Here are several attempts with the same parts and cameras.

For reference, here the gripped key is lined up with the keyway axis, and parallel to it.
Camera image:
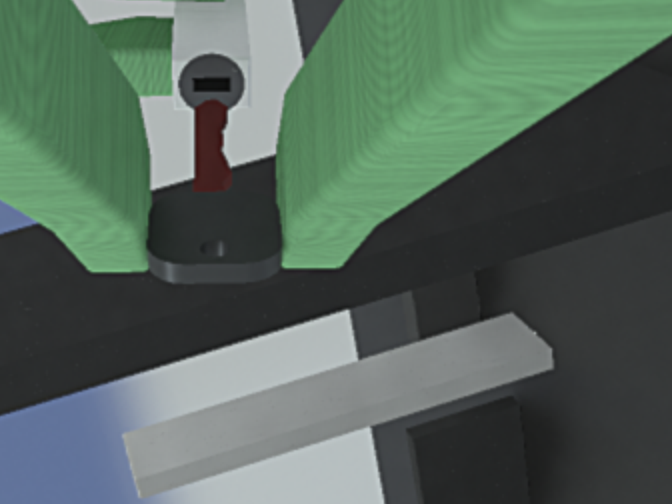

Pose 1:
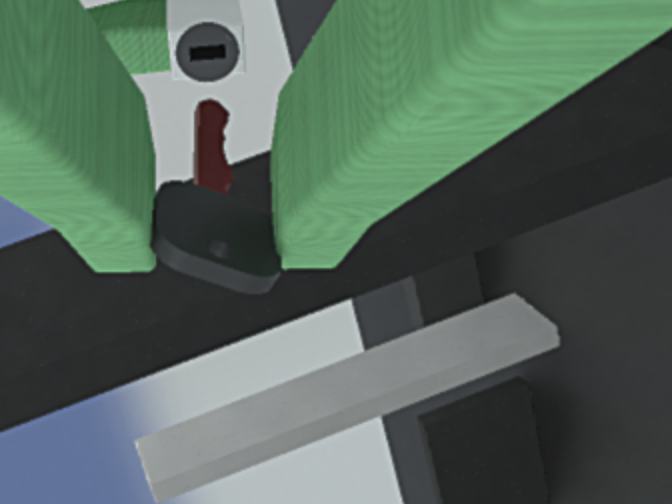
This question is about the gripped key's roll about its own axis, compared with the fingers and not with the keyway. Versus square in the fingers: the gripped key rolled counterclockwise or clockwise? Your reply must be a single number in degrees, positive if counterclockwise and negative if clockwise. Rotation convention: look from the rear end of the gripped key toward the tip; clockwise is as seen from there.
-23
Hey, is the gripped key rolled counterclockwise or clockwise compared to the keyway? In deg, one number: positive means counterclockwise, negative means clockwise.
-27
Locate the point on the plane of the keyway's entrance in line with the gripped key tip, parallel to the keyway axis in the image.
(207, 62)

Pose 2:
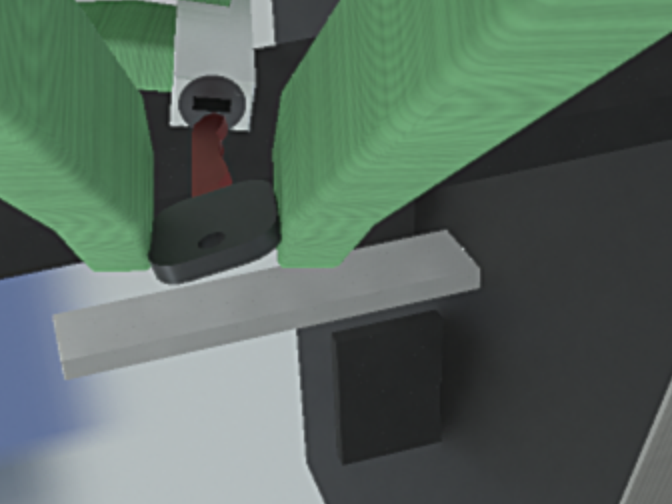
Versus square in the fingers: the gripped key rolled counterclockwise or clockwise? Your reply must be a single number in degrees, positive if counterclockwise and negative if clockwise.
18
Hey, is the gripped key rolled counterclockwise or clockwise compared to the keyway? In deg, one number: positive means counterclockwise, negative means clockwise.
25
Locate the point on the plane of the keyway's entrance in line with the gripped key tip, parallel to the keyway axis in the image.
(210, 112)

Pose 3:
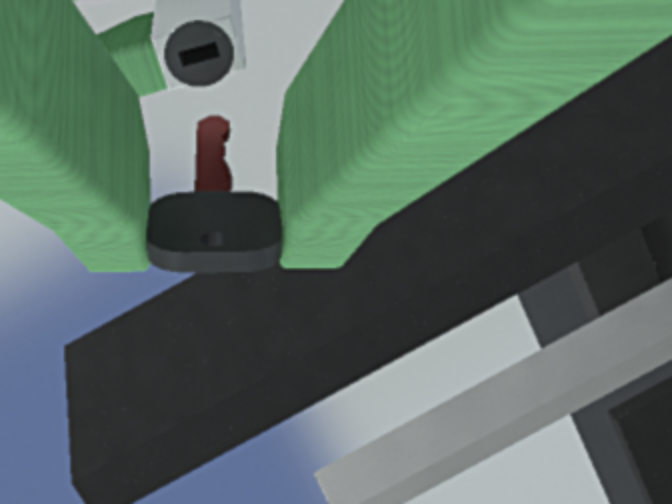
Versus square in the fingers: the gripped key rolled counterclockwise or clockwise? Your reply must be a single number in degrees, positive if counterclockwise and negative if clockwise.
0
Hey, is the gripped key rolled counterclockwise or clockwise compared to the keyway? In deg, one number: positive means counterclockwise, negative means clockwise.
-15
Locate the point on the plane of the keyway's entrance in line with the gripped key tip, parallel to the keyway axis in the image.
(214, 116)

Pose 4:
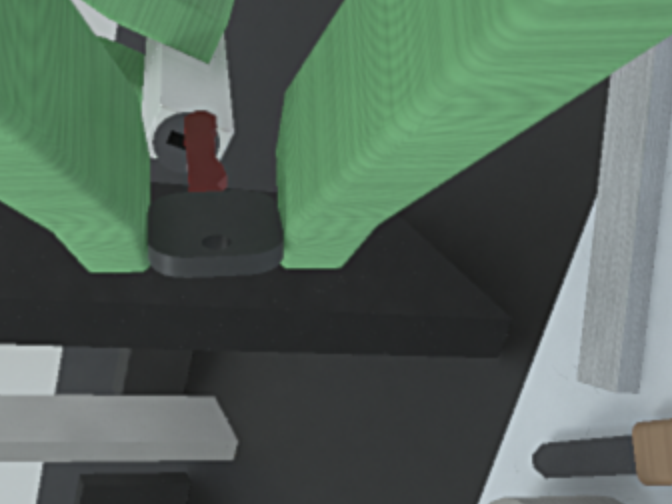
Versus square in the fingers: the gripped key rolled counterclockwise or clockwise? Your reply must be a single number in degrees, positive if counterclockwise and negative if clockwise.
0
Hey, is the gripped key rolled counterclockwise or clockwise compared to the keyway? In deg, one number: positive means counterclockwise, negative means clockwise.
25
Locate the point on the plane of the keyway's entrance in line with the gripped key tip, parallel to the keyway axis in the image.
(200, 114)
